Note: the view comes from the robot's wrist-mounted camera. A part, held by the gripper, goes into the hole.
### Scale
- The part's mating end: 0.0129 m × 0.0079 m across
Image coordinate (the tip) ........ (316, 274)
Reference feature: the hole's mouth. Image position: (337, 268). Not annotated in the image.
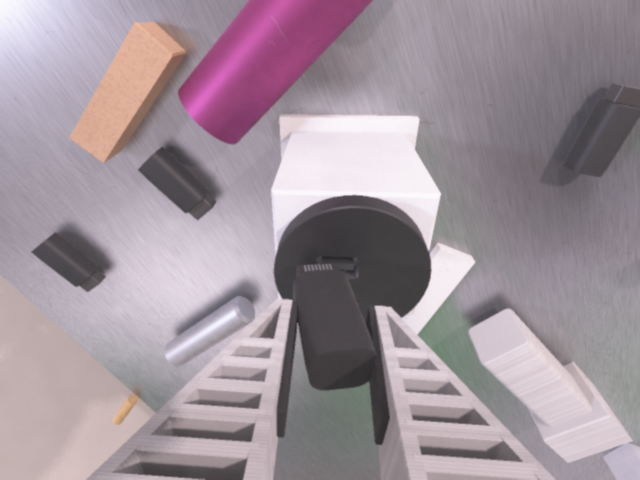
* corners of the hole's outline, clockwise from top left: (316, 256), (359, 257), (357, 279), (316, 278)
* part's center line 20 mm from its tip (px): (328, 318)
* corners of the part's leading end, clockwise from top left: (296, 264), (337, 262), (335, 283), (295, 285)
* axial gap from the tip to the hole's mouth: 0.0031 m
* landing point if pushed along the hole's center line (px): (316, 268)
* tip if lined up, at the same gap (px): (337, 273)
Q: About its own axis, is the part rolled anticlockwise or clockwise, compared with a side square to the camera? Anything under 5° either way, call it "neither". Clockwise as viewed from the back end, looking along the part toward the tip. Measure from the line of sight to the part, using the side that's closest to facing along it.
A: clockwise
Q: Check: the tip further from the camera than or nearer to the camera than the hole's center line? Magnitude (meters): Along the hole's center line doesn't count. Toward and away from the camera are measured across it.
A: 0.0005 m further
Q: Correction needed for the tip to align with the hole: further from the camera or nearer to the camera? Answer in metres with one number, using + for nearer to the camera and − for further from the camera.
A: 0.0005
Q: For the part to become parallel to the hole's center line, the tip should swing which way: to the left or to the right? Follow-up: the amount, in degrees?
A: 12° right
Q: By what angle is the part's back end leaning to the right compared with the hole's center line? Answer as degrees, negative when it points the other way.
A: 12
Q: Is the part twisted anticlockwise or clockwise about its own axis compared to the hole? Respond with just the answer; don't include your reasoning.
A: clockwise
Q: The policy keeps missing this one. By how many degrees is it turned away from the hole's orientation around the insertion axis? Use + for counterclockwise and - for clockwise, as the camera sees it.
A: -3°
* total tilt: 12°
